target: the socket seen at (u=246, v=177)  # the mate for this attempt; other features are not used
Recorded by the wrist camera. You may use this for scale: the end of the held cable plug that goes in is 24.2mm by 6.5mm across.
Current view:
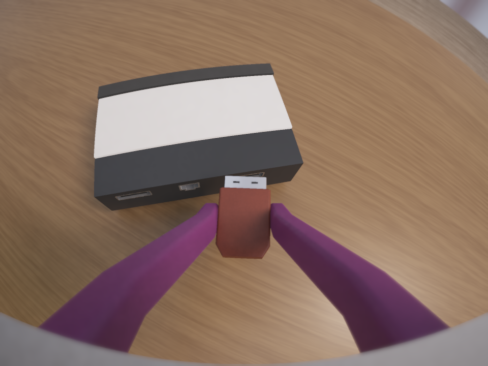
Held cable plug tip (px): [245, 178]
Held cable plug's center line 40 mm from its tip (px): [242, 245]
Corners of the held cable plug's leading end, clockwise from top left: [225, 175], [266, 177], [265, 181], [225, 180]
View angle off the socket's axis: 69°
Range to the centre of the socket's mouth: 18.4 cm
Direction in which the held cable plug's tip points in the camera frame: [0.04, -0.91, 0.40]
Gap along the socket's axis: 11 mm
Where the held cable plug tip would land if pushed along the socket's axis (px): [241, 162]
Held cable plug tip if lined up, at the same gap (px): [249, 191]
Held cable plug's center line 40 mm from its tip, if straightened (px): [261, 244]

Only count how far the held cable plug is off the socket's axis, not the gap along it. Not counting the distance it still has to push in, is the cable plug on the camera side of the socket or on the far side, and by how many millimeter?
On the camera side, 27 mm.

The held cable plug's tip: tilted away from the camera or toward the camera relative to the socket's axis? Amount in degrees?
Away, 5°

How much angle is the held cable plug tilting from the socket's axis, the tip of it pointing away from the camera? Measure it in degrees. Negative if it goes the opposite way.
+5

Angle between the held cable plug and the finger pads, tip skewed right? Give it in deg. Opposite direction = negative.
+2

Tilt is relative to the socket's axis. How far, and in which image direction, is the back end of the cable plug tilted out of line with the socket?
14° to the left

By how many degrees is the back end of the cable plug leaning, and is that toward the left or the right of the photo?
14°, toward the left.

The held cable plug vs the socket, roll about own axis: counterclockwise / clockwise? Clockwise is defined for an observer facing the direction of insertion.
Counterclockwise

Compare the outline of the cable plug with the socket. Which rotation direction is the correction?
Clockwise
